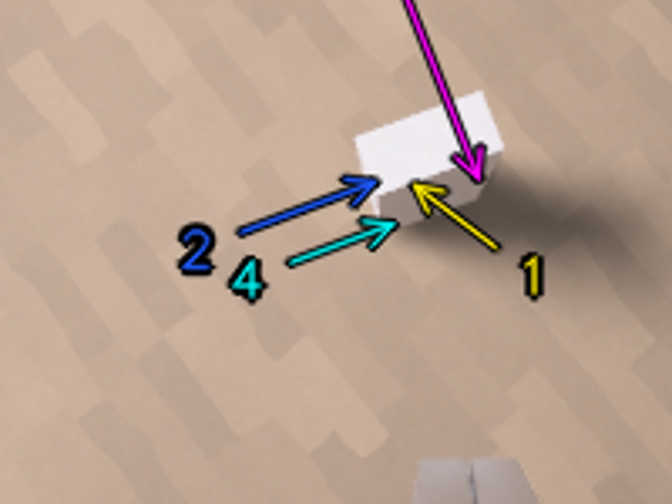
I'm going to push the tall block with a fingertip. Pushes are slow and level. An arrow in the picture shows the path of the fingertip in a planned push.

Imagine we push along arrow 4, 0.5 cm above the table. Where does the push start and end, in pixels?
From (290, 262) to (392, 224)

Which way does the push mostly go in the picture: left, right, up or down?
right

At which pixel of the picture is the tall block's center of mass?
(424, 173)

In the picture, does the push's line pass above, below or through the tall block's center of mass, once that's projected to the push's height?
Below it

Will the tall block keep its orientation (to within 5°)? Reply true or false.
false
